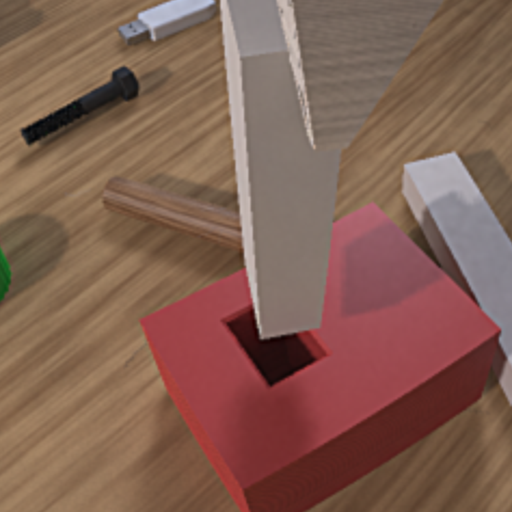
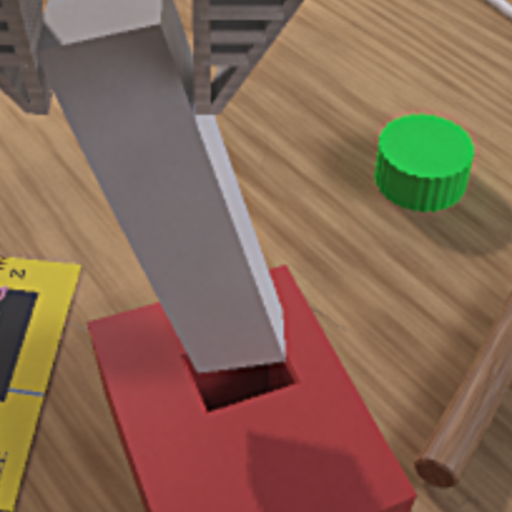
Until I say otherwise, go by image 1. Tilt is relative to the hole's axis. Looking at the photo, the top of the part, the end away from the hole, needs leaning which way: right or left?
left

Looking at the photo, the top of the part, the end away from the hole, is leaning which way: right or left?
right

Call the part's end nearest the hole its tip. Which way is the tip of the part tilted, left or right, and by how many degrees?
Left, 2 degrees

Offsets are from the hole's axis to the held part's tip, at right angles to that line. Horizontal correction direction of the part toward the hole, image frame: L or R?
L

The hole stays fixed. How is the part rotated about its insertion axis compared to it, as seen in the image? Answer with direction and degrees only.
clockwise 20 degrees

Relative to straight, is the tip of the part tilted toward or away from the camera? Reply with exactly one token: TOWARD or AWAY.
AWAY
